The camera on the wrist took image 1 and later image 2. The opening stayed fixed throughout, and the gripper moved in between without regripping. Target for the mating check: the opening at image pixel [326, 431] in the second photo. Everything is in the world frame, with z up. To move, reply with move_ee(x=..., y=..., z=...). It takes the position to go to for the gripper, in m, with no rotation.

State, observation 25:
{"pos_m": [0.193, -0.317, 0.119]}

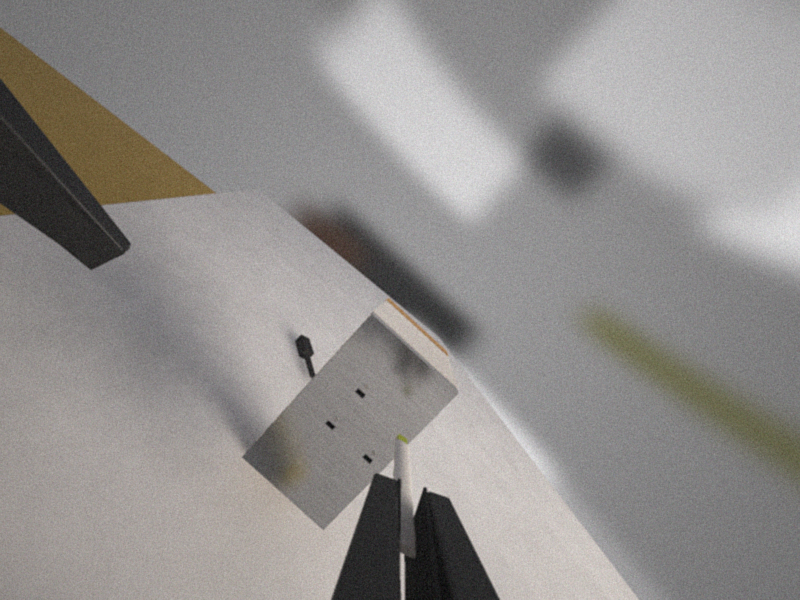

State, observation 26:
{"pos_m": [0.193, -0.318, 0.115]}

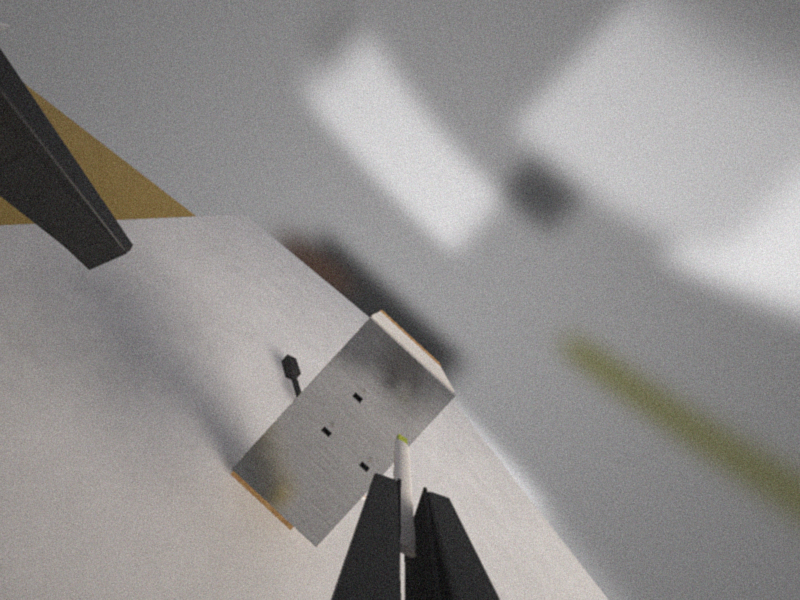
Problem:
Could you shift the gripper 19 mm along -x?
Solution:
move_ee(x=0.174, y=-0.318, z=0.115)

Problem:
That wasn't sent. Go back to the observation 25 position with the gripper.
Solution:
move_ee(x=0.193, y=-0.317, z=0.119)
